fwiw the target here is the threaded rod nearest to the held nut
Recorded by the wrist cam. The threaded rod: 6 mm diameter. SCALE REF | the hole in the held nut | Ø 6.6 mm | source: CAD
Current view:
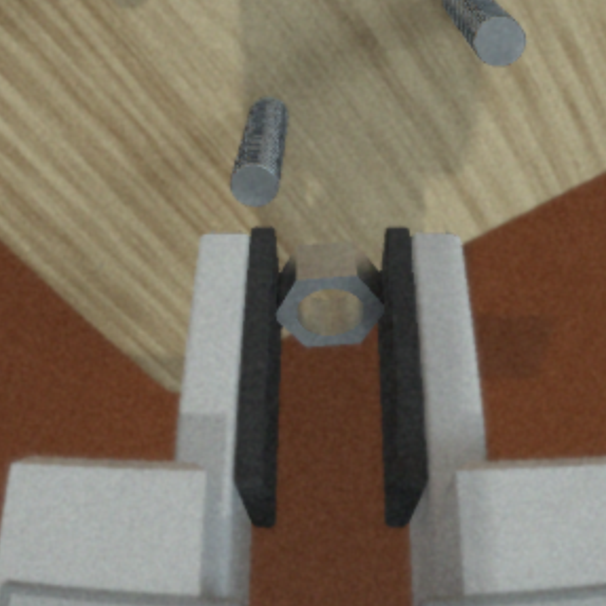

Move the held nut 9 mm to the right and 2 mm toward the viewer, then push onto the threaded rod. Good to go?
Not yet. That move goes the wrong way. Tilt the held nut's rear end 3 deg to the left and 8 deg toward the viewer, pivoting on its leading end. Move the held nut 9 mm to the left and 2 mm toward the viewer. Then push it straight on.
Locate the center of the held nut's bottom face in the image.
(328, 276)
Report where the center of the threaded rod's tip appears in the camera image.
(253, 186)
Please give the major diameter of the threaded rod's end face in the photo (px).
49
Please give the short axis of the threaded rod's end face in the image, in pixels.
43
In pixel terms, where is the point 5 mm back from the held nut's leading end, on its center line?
(330, 312)
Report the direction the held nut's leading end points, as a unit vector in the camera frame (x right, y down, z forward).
[-0.05, -0.77, 0.64]
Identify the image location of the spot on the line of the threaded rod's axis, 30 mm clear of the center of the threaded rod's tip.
(220, 364)
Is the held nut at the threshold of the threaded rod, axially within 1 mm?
no
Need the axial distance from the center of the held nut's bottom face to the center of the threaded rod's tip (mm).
14
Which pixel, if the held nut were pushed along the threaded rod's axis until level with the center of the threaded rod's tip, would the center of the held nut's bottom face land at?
(328, 210)
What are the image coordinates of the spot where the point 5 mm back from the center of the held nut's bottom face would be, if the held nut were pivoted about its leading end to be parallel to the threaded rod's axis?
(328, 307)
